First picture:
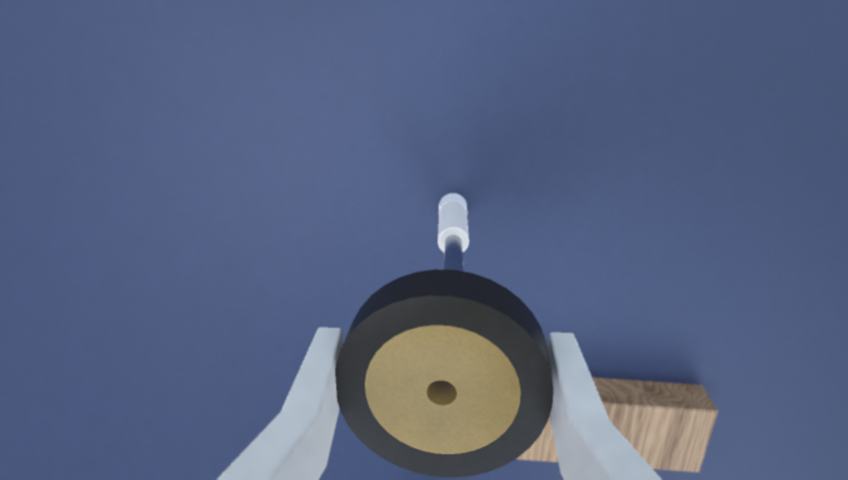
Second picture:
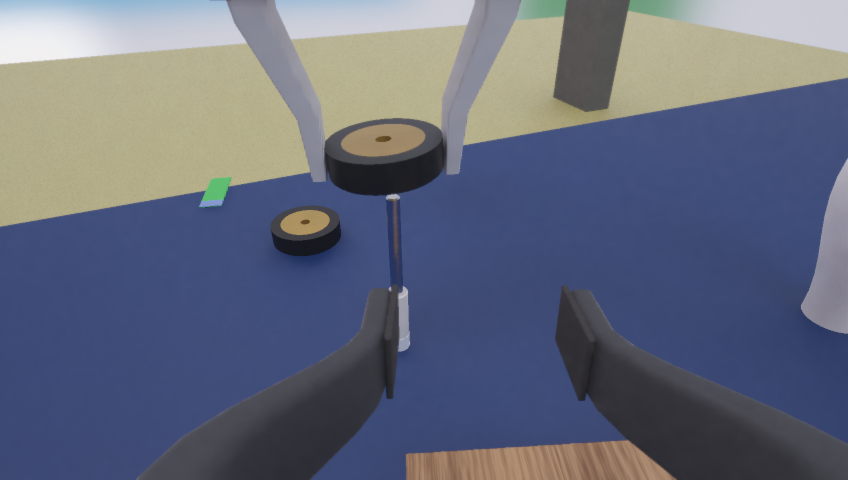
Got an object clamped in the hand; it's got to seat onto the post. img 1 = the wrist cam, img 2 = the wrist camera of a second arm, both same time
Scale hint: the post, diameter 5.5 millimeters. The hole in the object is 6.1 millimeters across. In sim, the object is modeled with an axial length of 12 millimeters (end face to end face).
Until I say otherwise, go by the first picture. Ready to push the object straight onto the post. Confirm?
No. Swing the object's rear end 4 degrees to the right, pivoting on its leading end. Move the object 1.9 mm to the right and 1.7 mm toward the viewer. Then slide it straight on.
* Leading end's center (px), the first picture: (446, 358)
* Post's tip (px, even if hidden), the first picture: (454, 321)
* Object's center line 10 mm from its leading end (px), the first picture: (442, 386)
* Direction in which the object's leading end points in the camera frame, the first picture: [0.11, -0.38, 0.92]
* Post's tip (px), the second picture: (392, 196)
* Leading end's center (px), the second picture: (387, 169)
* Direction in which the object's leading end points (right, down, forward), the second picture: [0.07, 0.83, 0.55]
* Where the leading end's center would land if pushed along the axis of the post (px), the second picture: (388, 198)
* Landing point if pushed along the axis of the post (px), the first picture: (446, 327)
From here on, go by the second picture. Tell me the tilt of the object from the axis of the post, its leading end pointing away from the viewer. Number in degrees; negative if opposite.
0
